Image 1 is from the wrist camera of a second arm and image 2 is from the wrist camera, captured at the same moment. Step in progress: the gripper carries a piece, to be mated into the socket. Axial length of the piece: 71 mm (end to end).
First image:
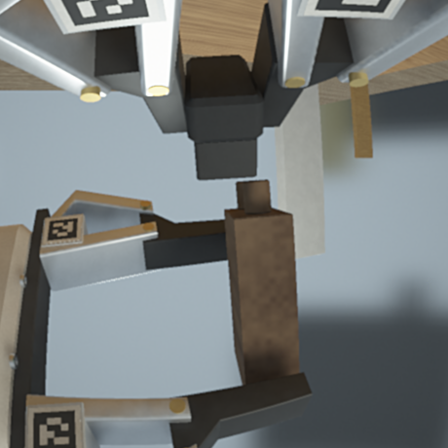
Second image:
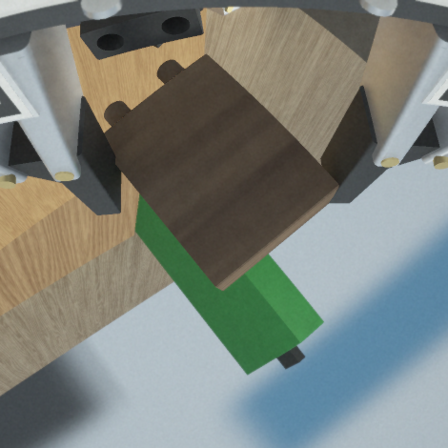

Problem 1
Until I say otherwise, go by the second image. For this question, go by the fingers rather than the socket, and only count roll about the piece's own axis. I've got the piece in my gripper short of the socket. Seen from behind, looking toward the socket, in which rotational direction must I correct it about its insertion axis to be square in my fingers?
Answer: Clockwise

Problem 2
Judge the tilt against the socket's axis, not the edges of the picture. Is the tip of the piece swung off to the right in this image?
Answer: No.

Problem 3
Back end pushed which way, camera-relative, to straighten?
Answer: Away from the camera.

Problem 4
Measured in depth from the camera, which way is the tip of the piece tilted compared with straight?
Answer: Away from the camera

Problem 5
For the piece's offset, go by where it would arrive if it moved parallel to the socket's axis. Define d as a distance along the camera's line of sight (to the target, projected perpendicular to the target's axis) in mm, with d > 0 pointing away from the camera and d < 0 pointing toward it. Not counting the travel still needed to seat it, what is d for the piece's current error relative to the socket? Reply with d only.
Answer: 10.7

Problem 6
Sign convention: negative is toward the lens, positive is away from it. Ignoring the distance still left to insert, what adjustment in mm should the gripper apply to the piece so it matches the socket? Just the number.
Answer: -10.7

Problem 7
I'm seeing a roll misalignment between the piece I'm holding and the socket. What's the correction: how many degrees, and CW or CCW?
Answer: 2° CCW

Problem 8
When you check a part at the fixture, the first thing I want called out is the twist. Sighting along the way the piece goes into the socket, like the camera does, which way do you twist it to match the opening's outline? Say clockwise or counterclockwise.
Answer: counterclockwise

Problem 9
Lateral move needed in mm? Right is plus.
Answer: 2.3 mm

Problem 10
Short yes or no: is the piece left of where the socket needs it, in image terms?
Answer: Yes

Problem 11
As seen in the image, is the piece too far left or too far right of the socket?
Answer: Too far left
